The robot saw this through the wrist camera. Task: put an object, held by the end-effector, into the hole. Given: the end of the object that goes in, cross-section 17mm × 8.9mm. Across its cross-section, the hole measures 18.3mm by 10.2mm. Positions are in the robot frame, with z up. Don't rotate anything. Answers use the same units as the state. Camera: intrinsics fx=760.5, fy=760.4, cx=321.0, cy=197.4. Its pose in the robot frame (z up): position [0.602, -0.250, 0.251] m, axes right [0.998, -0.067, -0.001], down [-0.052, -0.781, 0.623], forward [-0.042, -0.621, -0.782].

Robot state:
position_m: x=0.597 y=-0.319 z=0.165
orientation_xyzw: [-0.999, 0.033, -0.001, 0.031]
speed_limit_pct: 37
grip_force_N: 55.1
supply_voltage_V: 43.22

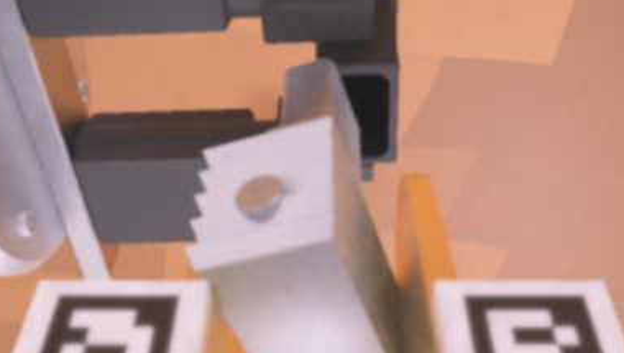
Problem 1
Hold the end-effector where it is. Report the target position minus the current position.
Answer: x=0.000 y=0.000 z=0.000
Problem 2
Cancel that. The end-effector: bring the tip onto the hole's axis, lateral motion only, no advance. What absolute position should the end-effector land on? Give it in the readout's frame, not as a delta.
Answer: x=0.603 y=-0.323 z=0.165
